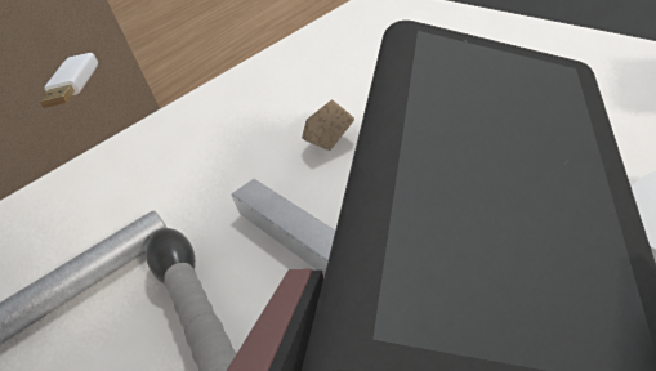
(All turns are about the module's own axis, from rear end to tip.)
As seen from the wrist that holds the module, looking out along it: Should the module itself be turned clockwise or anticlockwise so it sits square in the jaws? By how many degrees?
anticlockwise, 19°
